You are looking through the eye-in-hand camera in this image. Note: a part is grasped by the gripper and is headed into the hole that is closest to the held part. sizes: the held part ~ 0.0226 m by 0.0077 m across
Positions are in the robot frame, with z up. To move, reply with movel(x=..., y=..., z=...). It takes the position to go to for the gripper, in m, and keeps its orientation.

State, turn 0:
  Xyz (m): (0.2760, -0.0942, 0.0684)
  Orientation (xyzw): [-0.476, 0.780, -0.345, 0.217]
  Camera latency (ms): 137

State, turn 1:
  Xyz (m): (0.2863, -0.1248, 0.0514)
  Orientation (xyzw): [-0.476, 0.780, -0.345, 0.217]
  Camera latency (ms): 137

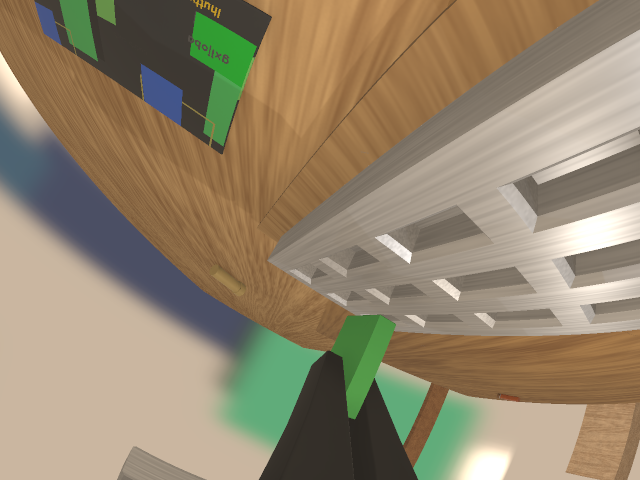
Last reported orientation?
[-0.476, 0.780, -0.345, 0.217]

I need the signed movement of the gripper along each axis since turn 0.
(0.0103, -0.0306, -0.0170)

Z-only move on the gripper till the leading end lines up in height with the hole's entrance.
movel(x=0.2863, y=-0.1248, z=0.0400)
